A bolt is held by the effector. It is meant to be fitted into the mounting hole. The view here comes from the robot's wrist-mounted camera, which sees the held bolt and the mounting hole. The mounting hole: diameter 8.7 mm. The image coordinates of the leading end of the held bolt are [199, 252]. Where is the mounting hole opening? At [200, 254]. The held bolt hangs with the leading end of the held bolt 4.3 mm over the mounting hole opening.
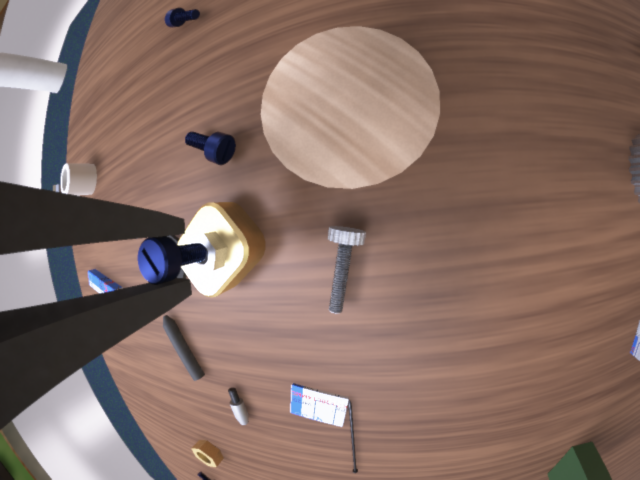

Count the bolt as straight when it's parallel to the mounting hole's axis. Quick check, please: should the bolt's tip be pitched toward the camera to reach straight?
Yes

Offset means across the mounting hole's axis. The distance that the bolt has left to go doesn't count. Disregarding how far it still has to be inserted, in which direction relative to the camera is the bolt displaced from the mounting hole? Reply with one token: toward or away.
toward

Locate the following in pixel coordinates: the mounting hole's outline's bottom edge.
[202, 264]

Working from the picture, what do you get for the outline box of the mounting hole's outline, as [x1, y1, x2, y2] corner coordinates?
[193, 244, 207, 264]

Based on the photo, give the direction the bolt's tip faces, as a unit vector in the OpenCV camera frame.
[0.19, -0.09, 0.98]

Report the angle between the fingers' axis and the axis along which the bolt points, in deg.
11
